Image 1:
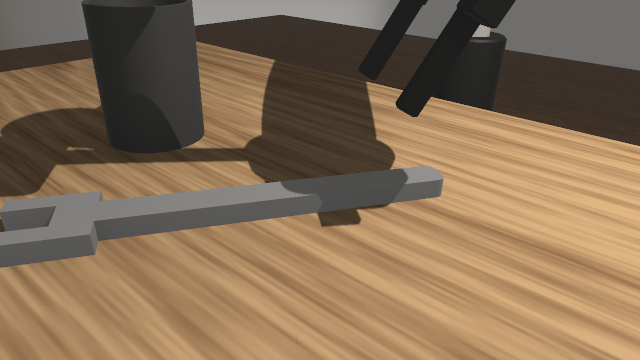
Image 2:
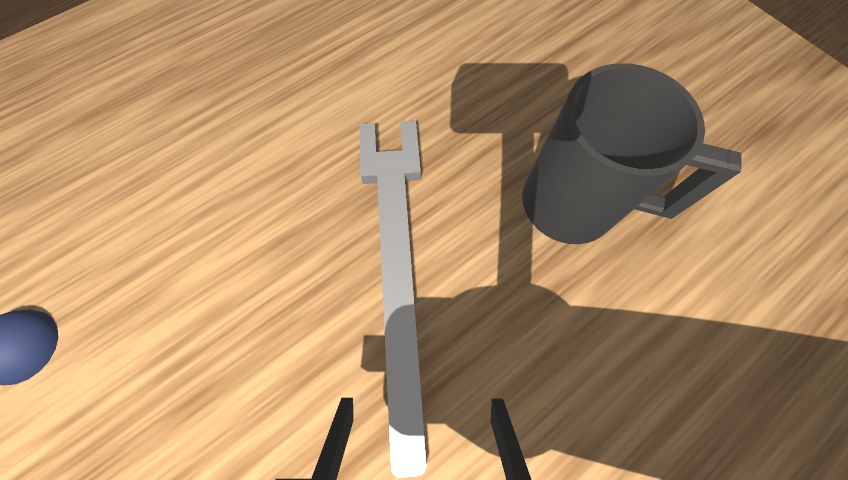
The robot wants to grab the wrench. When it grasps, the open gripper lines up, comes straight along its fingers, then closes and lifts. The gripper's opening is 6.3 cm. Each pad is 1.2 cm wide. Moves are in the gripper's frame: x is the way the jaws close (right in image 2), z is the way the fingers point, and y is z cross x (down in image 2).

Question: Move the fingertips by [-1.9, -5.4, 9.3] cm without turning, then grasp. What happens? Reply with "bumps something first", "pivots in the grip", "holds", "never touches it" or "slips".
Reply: holds
